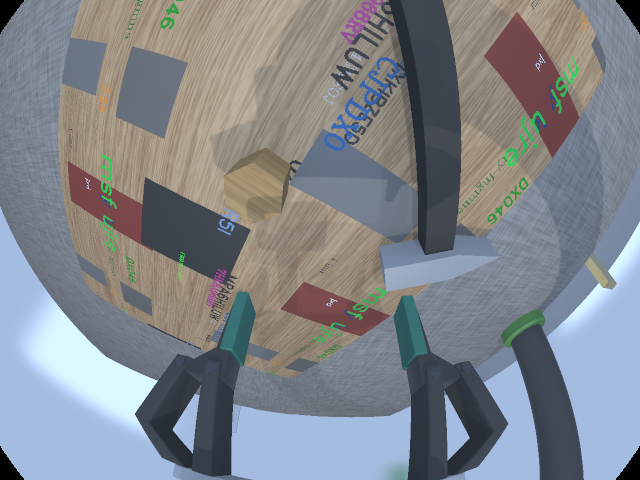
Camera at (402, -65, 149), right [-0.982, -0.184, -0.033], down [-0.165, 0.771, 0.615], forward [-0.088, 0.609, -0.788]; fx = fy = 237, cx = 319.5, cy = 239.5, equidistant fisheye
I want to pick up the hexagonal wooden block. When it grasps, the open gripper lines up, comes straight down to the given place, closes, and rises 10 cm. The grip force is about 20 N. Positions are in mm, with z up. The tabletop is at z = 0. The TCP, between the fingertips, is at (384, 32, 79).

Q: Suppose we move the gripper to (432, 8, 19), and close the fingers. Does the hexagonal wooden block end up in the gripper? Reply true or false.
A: true
